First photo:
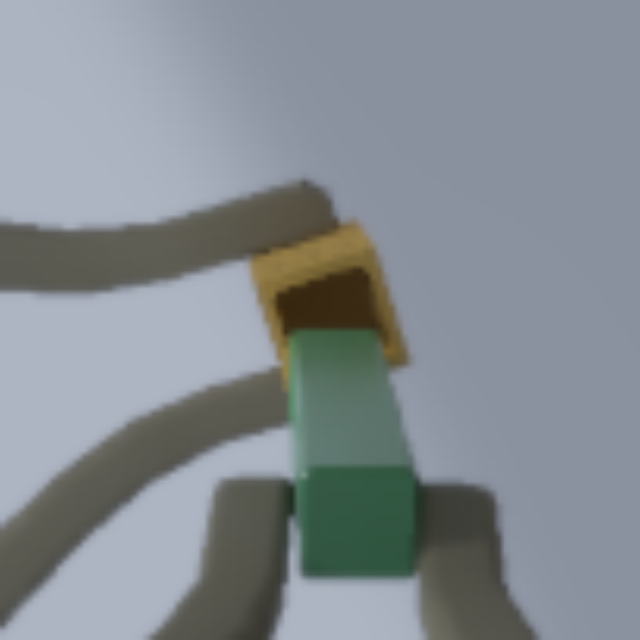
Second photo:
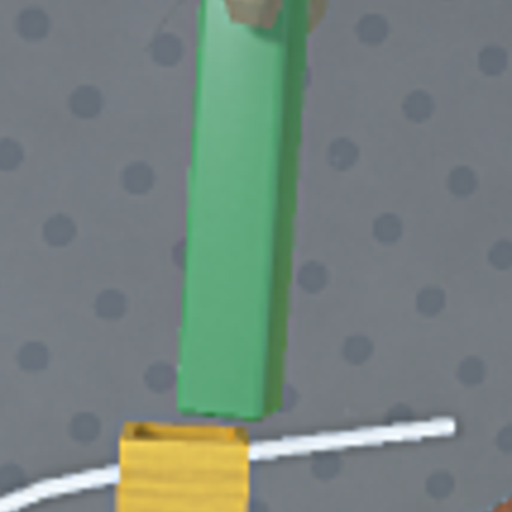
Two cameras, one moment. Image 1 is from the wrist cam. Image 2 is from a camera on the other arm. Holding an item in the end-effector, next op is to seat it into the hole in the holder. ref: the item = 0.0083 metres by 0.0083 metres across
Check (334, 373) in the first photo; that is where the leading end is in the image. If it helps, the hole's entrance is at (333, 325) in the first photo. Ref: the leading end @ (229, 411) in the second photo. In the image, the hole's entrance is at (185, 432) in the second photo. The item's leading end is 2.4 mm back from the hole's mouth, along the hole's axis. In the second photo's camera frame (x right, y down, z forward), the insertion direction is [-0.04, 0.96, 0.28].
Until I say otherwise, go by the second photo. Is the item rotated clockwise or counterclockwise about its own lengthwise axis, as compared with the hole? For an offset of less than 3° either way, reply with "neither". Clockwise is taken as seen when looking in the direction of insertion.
Clockwise

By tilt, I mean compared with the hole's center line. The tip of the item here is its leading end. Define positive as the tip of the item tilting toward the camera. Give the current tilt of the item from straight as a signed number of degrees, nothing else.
-2

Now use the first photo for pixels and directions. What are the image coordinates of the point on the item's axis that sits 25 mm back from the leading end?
(345, 438)

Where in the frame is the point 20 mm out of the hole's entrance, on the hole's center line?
(349, 362)

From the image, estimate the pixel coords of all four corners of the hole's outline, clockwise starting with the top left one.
(269, 293), (366, 262), (395, 356), (300, 387)

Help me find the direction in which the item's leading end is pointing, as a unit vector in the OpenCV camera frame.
[-0.05, -0.26, 0.96]

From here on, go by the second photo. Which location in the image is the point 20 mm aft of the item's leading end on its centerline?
(243, 200)

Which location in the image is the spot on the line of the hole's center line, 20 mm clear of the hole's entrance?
(193, 222)

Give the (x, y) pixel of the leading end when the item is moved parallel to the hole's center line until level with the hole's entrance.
(228, 436)

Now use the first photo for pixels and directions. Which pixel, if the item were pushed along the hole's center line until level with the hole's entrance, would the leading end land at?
(333, 369)

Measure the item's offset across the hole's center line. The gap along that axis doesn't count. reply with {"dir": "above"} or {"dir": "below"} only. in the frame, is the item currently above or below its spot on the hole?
{"dir": "below"}

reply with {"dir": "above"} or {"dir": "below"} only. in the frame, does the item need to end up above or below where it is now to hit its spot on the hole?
{"dir": "above"}
